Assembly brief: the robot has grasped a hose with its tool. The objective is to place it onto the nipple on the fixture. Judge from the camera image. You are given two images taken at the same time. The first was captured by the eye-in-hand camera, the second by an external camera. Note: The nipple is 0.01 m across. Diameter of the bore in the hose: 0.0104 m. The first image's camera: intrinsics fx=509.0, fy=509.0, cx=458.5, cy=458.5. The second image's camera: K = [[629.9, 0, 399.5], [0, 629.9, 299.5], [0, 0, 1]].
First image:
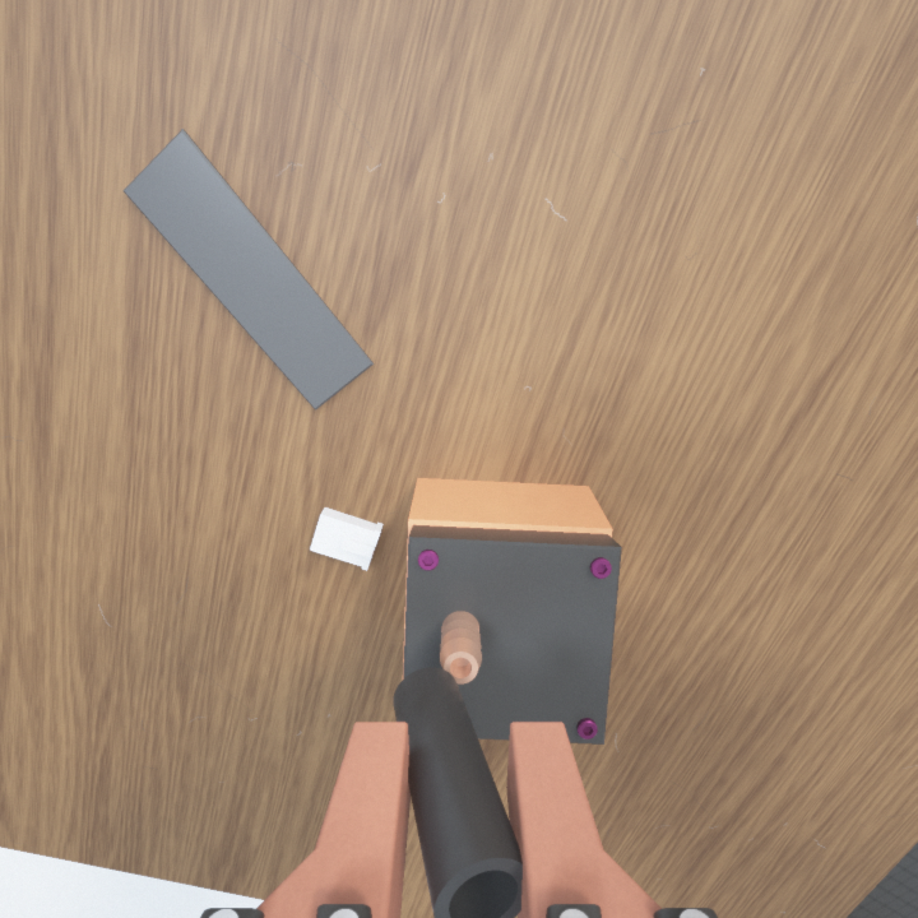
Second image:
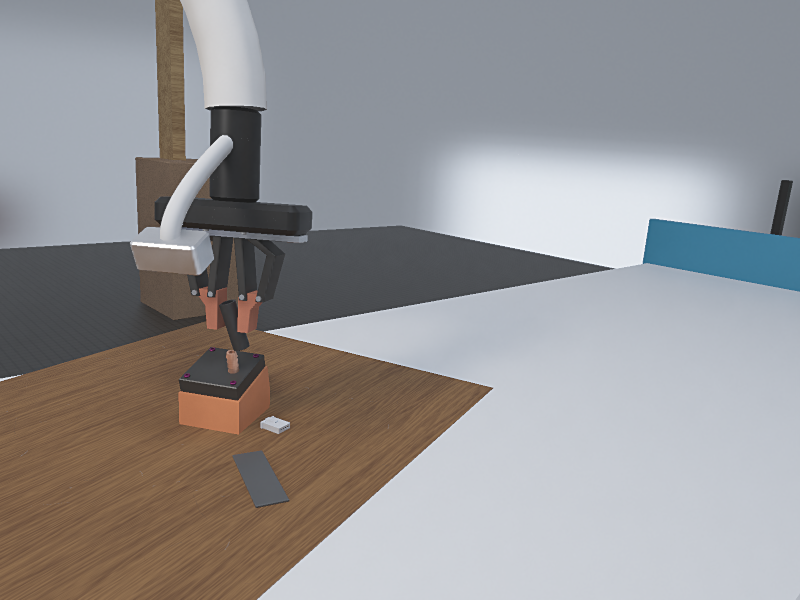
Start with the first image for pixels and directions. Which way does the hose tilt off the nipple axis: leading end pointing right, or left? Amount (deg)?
15° left
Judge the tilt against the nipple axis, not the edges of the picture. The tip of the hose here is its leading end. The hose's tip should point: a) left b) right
b
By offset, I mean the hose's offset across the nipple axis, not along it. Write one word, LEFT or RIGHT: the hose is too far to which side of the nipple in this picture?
LEFT
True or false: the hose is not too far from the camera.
False
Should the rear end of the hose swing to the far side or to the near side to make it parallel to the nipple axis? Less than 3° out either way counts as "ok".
near side
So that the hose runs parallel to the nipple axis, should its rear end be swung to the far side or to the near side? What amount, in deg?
7° to the near side
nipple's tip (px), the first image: (460, 667)
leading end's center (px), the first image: (425, 695)
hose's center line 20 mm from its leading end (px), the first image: (446, 767)
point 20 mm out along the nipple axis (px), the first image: (461, 723)
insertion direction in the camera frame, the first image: [0.00, -0.12, 0.99]
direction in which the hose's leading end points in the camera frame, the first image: [-0.25, -0.24, 0.94]
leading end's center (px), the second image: (241, 347)
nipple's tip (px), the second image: (231, 352)
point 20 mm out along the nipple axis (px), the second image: (228, 332)
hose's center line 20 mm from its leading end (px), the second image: (235, 327)
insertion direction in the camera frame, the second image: [0.00, 0.89, 0.46]
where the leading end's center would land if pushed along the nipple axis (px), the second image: (242, 349)
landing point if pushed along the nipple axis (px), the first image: (426, 689)
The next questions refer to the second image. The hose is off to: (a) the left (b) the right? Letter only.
b
